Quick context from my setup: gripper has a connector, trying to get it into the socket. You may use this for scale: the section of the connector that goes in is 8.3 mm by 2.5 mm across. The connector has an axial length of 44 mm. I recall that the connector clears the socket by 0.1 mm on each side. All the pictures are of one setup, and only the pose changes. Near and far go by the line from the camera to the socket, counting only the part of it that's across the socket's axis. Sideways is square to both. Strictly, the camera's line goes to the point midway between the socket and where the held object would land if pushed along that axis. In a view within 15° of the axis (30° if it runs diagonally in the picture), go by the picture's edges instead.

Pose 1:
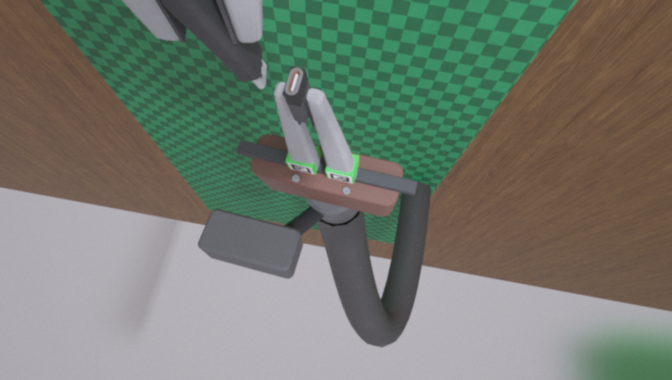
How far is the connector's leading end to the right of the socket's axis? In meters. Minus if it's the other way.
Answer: -0.0086
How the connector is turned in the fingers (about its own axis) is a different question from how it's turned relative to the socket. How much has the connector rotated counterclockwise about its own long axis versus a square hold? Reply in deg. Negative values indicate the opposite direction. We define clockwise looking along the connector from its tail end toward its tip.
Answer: 0.2
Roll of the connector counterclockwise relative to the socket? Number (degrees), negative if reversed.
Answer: 13.8

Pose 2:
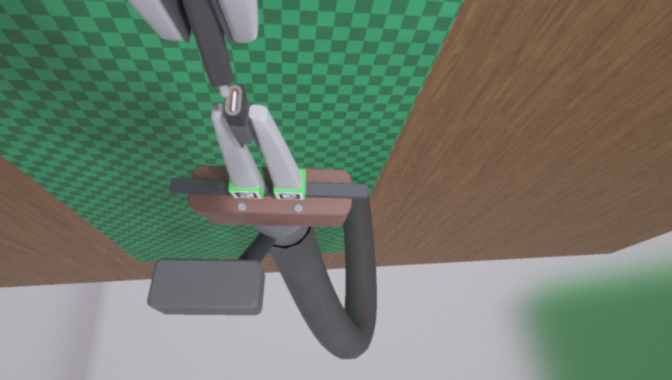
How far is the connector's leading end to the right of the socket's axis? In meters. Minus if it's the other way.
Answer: -0.0013
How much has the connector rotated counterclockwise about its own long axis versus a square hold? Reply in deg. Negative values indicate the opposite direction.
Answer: 20.7
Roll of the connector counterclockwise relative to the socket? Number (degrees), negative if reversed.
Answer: 20.5

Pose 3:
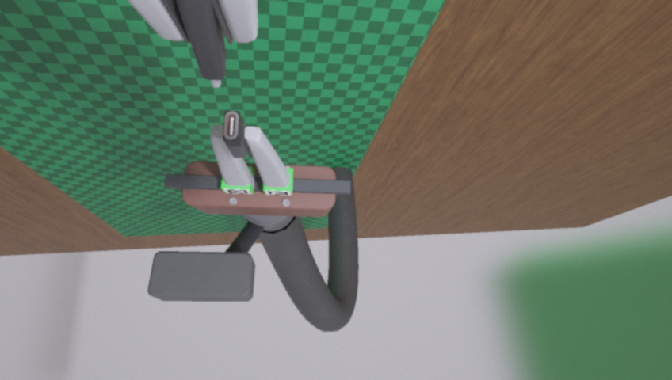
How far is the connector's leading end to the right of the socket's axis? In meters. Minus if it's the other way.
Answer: 0.0025
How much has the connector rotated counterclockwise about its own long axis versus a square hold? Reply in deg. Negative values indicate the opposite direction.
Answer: 1.9
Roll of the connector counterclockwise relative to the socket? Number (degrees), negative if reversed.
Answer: 2.0

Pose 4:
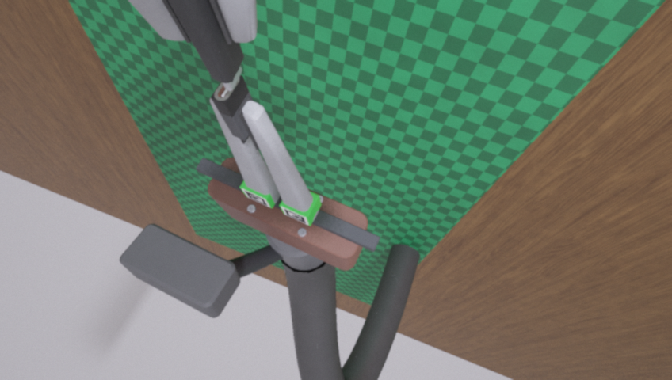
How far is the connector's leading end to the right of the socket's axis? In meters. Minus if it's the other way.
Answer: 0.0029
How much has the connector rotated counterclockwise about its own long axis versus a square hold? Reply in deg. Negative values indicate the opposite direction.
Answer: -20.4
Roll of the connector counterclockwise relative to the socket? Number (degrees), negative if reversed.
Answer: 4.3

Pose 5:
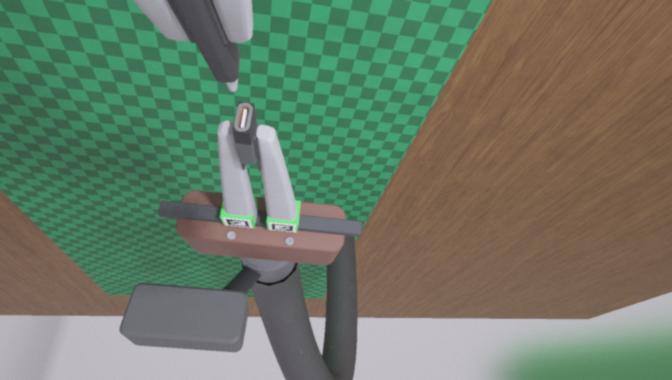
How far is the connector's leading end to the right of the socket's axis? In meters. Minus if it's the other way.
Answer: -0.0007
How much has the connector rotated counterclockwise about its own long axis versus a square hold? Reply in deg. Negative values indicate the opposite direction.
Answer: 0.0
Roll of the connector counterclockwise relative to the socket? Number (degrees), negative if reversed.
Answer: 3.9
